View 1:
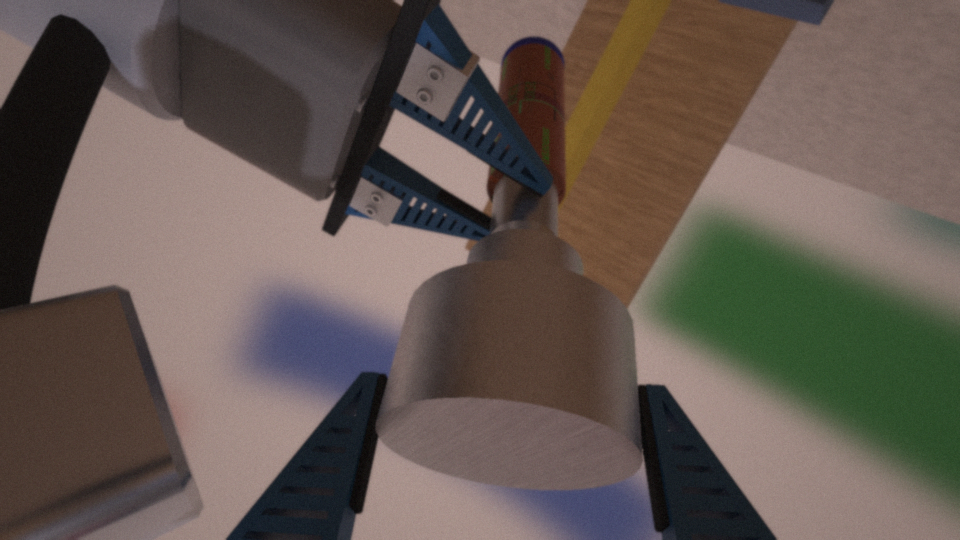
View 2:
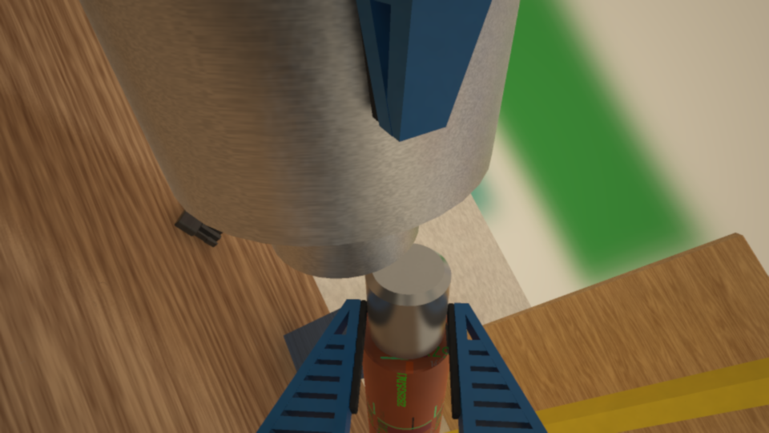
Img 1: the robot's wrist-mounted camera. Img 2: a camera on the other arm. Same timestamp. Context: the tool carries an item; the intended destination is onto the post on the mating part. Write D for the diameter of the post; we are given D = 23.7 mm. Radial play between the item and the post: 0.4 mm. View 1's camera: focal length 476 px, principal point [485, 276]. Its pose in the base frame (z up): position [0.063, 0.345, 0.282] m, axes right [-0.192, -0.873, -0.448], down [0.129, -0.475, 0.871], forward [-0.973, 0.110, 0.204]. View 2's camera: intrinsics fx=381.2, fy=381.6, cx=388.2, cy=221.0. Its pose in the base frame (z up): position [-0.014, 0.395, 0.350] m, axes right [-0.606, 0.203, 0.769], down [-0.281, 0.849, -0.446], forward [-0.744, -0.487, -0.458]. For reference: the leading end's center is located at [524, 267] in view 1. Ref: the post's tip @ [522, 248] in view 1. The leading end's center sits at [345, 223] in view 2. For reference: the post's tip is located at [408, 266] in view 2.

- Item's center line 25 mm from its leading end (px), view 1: [516, 343]
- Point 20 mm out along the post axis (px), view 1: [520, 297]
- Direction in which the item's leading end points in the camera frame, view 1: [0.13, -0.79, 0.60]
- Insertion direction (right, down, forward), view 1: [0.09, -0.81, 0.58]
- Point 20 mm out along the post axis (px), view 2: [409, 206]
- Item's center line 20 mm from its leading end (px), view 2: [335, 144]
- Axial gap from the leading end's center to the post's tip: 20 mm
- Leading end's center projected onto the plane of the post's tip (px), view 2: [352, 284]
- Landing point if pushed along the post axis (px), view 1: [527, 216]

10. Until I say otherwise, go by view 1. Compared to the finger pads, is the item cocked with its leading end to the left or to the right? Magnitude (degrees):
Right, 4 degrees

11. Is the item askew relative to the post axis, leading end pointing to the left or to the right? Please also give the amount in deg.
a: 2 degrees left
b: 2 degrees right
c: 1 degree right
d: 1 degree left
b

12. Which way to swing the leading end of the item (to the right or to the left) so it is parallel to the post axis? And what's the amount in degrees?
Left, 2 degrees

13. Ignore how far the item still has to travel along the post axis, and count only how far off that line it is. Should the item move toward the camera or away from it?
away

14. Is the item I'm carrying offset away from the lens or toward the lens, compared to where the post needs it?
It's offset toward the lens.

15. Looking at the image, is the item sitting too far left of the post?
No

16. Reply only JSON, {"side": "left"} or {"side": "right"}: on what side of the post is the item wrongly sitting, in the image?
{"side": "right"}

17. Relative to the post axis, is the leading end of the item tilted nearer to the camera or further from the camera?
Further

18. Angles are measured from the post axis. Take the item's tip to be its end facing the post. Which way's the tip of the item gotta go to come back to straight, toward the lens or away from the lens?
Toward

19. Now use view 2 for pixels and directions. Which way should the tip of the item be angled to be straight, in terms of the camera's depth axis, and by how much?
Toward the camera, 3°

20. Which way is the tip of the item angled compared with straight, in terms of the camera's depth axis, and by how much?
Away from the camera, 3°

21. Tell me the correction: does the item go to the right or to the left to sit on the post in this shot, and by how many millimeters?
To the right, 15 millimeters

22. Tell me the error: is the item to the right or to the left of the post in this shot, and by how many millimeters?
To the left, 15 millimeters
